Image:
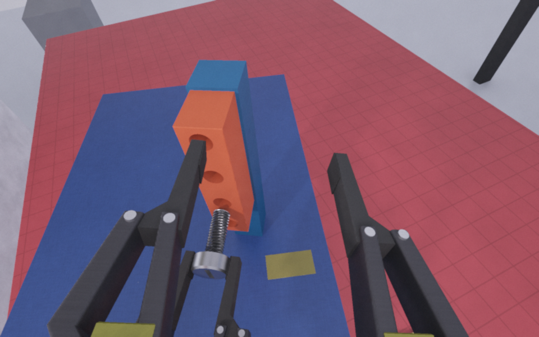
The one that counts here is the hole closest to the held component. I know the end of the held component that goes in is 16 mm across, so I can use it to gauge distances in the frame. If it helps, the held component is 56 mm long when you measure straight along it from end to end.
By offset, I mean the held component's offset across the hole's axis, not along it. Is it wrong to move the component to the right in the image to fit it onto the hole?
Yes
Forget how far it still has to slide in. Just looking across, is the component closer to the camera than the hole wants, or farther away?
farther away
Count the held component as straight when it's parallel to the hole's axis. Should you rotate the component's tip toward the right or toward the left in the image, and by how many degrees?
Toward the right, 3°
